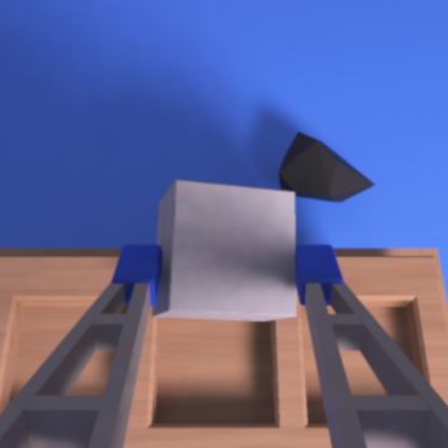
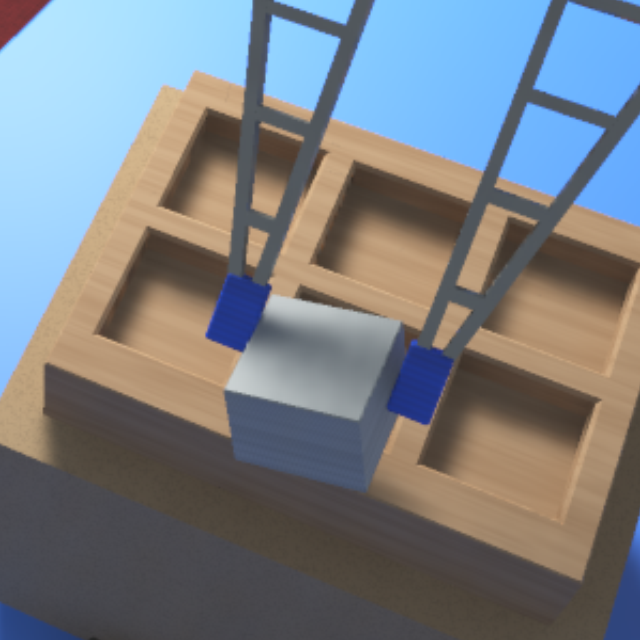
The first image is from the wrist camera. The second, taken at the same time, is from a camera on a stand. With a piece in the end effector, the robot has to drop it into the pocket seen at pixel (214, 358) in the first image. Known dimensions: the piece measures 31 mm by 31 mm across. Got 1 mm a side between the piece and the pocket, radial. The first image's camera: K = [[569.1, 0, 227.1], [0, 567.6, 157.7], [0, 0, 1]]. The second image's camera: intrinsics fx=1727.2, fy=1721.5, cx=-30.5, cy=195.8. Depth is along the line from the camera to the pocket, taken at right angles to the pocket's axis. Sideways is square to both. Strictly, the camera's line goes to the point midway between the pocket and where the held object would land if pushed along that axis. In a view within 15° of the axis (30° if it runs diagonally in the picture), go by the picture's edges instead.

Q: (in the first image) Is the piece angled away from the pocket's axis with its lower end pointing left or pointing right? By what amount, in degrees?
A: left, 16.0 degrees

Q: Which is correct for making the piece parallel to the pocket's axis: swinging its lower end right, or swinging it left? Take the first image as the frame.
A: right

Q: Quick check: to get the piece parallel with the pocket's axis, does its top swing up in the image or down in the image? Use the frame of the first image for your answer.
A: up

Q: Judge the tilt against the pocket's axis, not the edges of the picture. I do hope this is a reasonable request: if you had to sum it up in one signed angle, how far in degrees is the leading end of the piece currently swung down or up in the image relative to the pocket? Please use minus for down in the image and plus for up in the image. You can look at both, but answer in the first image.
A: +9.1°

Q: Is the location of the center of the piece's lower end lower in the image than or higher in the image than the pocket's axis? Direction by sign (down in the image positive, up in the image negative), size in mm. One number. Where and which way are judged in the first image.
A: -24

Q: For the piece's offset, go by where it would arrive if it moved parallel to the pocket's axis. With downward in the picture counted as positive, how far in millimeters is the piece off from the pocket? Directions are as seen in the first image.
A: -24 mm

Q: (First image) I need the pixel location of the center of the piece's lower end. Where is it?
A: (210, 261)

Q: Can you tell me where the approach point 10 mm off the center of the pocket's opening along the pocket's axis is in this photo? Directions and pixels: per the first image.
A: (213, 352)

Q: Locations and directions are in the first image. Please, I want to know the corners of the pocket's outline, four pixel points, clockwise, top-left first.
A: (158, 299), (271, 299), (275, 423), (150, 423)

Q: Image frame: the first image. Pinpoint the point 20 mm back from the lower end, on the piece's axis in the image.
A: (230, 250)

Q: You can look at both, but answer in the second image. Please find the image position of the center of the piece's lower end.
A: (322, 426)

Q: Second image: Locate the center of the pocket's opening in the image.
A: (343, 366)

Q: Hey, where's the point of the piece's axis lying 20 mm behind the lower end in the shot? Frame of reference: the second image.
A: (315, 369)

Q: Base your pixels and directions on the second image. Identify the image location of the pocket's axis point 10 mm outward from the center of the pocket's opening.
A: (349, 347)

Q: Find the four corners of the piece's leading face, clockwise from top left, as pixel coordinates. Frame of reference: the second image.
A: (281, 364), (408, 392), (366, 494), (235, 460)

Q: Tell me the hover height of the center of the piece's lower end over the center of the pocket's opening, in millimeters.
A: 13 mm

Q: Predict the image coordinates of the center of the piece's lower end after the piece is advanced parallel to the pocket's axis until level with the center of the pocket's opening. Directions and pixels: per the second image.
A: (314, 449)

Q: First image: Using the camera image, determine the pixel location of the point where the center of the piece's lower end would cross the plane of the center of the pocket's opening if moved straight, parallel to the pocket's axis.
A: (211, 274)

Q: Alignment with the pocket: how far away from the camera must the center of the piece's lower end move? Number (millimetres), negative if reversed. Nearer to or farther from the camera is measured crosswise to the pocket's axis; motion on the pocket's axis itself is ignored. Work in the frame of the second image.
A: 24

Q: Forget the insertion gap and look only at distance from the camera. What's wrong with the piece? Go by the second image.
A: Too close to the camera.
